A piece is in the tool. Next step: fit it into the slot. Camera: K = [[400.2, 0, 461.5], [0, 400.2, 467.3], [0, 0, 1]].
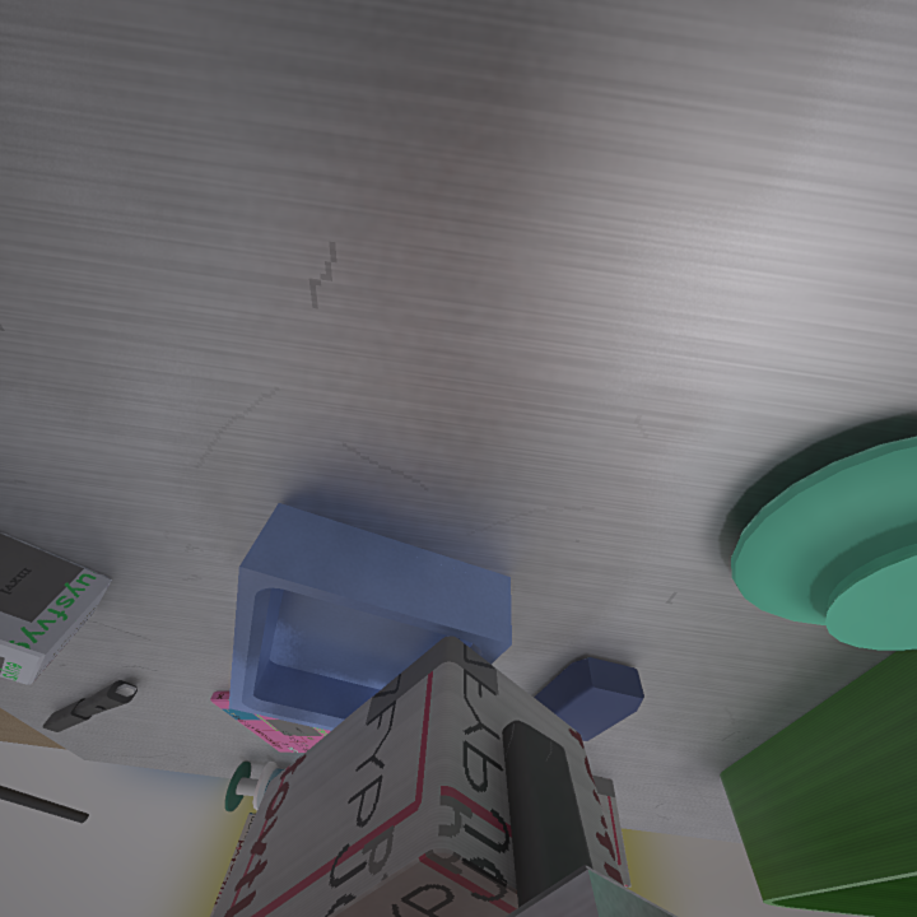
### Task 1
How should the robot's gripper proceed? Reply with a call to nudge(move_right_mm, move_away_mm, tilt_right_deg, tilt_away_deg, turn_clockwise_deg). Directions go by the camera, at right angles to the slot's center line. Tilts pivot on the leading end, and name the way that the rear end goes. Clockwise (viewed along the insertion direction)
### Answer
nudge(-19.9, -0.3, 0, 20, -21)
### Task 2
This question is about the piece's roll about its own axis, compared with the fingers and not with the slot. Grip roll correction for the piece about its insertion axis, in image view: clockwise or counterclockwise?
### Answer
counterclockwise
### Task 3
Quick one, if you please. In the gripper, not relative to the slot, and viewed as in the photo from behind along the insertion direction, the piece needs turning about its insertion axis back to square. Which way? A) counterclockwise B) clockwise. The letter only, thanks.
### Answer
A
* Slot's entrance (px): [344, 682]
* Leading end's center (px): [420, 761]
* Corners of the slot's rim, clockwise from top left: [267, 590], [476, 649], [392, 738], [248, 706]
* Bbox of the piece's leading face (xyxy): [265, 631, 585, 861]
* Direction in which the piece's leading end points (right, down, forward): [0.00, -0.33, 0.94]
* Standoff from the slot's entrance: 12.8 mm
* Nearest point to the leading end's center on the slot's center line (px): [326, 746]
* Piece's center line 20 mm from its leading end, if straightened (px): [402, 900]
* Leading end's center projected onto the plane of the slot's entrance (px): [428, 696]
